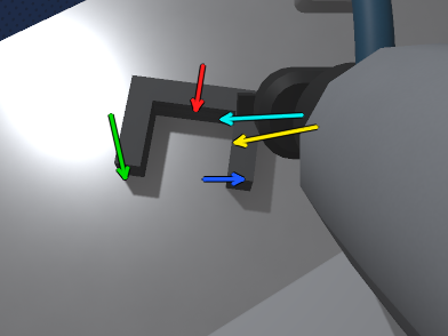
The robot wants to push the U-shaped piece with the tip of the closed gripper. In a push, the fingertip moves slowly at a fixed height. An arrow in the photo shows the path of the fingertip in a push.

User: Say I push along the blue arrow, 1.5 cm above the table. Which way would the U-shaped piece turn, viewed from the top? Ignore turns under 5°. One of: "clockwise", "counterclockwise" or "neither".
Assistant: counterclockwise
